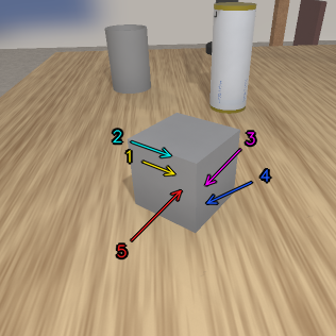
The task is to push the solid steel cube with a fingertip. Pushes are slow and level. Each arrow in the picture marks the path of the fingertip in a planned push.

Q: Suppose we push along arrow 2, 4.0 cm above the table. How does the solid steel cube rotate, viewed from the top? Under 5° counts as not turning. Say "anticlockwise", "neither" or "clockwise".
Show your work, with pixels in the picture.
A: The push goes from [131, 141] to [170, 155].
In the picture, it goes mostly right.
The center of mass is at [185, 168]. Projected to the push's height, it's at [185, 160].
The push's line passes through the center of mass.
Pushing right, through the center of mass, slides it with almost no turn.
Answer: neither
